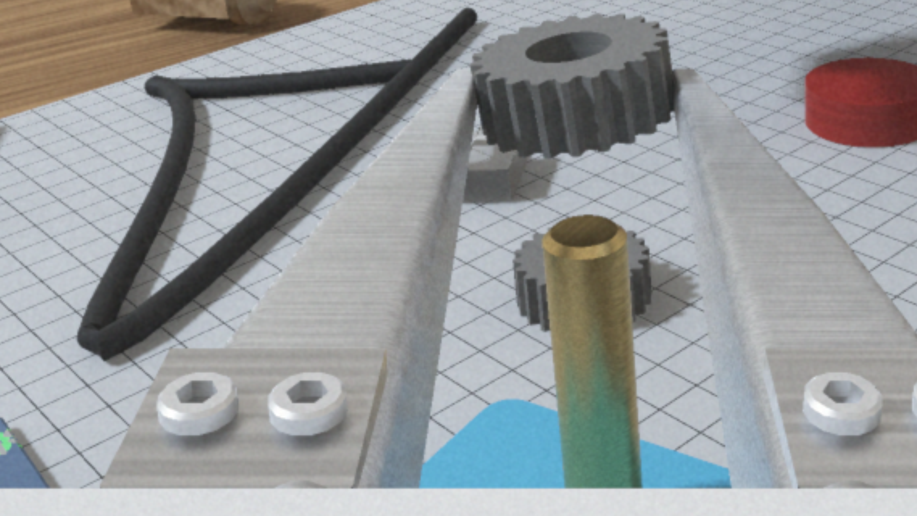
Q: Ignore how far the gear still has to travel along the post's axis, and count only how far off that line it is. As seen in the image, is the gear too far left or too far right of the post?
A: Too far right

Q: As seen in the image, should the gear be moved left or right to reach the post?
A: Left

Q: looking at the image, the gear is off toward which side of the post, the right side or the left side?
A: the right side

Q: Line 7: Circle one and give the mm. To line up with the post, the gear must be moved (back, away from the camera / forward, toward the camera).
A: Forward, toward the camera, 13 mm

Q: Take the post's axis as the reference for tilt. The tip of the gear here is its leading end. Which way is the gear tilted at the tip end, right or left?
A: Right

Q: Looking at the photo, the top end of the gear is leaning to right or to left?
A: left
